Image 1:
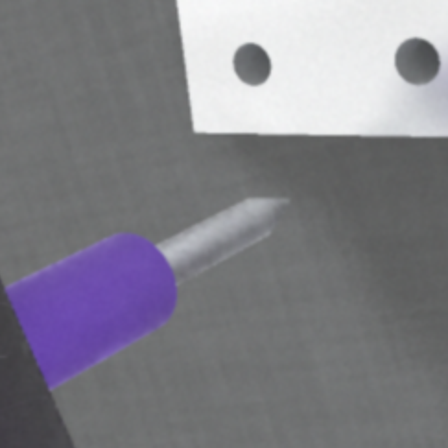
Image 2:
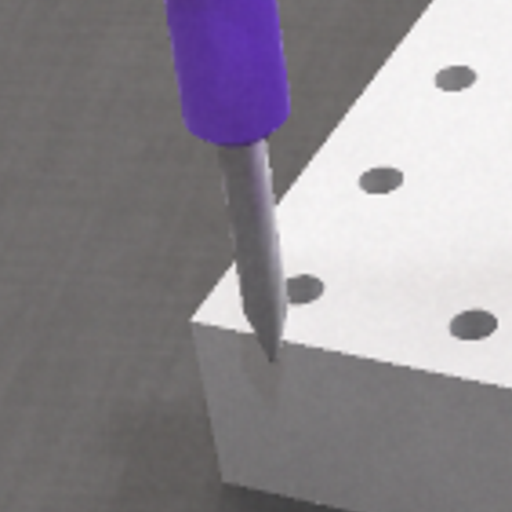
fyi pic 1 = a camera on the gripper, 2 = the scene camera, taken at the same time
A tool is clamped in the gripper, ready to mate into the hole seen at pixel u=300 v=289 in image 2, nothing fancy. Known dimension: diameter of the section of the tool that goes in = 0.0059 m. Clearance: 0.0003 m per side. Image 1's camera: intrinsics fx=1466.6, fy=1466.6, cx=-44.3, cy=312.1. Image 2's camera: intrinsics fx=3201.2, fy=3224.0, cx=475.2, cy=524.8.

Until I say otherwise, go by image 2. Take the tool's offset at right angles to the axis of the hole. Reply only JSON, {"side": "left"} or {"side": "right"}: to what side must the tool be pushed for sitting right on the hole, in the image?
{"side": "right"}

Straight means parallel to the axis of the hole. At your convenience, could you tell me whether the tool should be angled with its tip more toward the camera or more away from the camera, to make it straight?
Away

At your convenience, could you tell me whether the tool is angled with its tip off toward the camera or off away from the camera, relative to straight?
Toward

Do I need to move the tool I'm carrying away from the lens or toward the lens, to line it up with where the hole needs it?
I need to move it away from the lens.
